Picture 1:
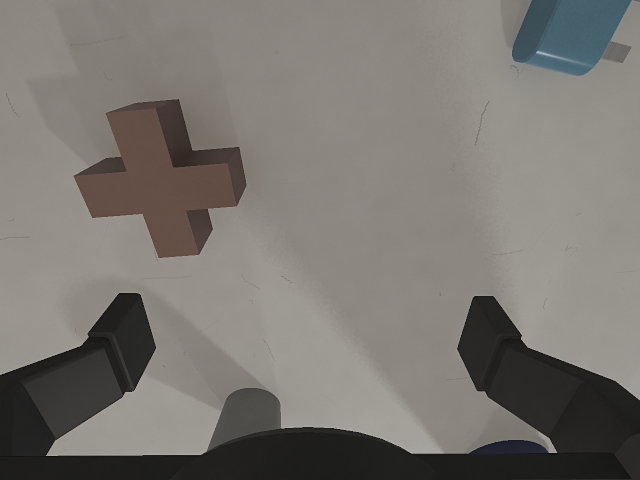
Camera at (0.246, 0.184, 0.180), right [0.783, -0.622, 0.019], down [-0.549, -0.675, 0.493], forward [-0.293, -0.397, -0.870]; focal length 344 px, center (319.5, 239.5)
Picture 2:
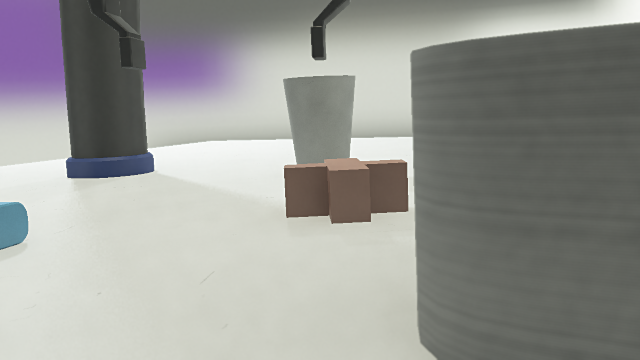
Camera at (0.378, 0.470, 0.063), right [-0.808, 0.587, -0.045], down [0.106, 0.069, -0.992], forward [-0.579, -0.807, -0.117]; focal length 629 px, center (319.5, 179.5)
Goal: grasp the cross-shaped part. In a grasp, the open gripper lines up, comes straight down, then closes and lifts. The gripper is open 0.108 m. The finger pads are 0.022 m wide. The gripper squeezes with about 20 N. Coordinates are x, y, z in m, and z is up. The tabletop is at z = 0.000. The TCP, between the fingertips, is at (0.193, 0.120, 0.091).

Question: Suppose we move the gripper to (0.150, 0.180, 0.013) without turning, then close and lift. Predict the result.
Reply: It's held firmly, and lifts cleanly.
